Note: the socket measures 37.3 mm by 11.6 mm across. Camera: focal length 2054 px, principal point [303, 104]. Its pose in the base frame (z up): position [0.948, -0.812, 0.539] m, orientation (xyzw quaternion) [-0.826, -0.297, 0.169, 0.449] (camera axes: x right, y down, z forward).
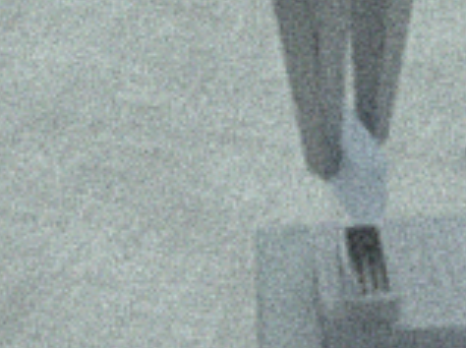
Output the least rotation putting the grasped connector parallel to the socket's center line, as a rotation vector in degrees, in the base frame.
[1, -1, 0]
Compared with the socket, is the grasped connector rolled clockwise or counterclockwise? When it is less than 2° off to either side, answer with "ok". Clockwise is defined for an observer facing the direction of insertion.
counterclockwise
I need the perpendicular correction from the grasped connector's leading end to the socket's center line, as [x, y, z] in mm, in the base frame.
[8.0, -0.6, 0.0]
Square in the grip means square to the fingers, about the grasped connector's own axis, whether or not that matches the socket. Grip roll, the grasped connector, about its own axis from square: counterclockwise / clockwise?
clockwise
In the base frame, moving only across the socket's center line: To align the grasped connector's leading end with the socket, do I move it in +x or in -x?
+x
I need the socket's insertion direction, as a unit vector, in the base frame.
[0.00, 0.00, -1.00]
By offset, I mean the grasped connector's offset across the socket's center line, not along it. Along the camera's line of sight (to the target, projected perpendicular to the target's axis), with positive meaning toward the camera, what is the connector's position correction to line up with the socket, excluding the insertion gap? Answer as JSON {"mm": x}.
{"mm": 5}
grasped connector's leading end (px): [349, 191]
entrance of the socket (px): [366, 259]
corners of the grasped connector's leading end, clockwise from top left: [313, 164], [343, 158], [386, 218], [354, 225]
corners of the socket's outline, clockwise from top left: [343, 226], [378, 224], [390, 292], [354, 294]
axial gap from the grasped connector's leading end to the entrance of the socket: 24 mm
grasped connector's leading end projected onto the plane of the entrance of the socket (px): [349, 249]
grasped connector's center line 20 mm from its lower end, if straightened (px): [348, 140]
